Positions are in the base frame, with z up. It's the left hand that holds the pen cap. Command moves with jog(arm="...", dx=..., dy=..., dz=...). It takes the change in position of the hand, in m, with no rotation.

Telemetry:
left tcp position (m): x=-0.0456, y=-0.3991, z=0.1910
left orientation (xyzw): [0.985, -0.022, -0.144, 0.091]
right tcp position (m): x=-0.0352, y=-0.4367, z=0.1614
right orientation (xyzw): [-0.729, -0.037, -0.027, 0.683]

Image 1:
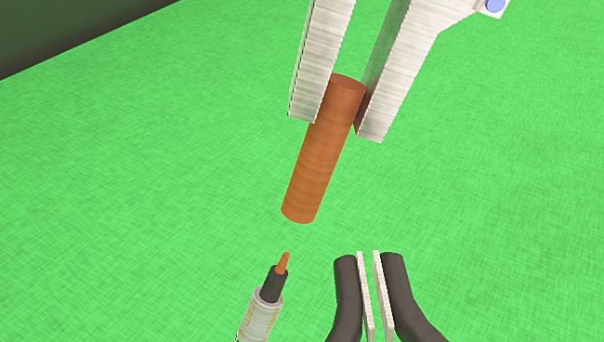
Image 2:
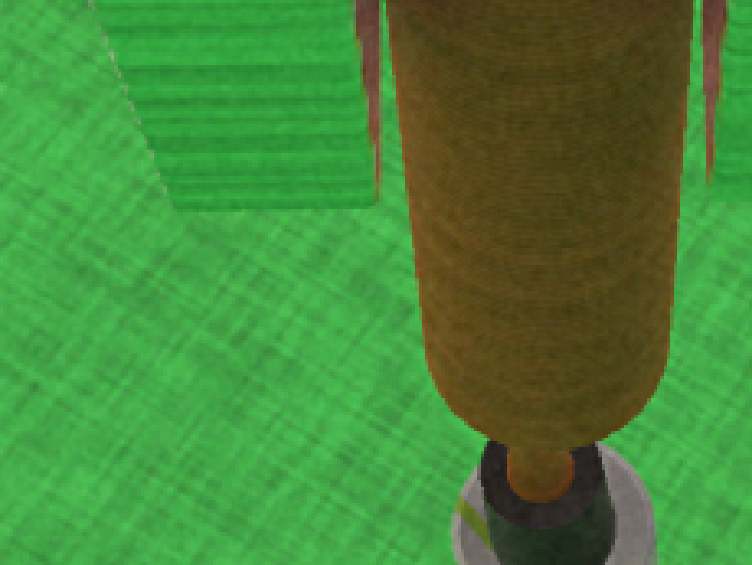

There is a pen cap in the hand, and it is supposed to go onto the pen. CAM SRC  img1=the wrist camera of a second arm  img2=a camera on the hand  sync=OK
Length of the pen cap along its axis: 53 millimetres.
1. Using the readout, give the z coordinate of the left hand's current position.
0.1910
